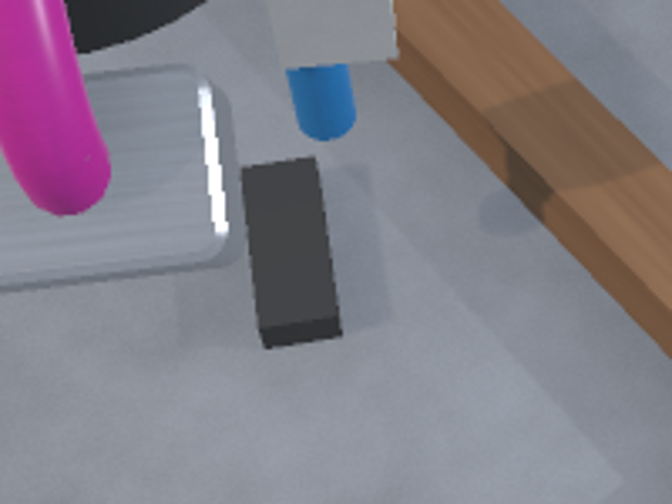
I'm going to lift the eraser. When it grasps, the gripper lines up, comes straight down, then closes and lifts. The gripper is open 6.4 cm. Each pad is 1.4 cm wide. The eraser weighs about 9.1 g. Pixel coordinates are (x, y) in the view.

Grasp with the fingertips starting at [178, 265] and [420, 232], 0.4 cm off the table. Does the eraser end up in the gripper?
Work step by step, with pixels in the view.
Way in: clear.
The fingers overlap it by 0.7 cm from their tips.
Width at the pads: 2.0 cm
Once gripped, the pads press on it head-on.
Weight: about 9.1 g
Center of mass: [290, 251], 0.1 cm horizontally from the middle of where it's gripped
The pads can hold that.
Answer: Yes
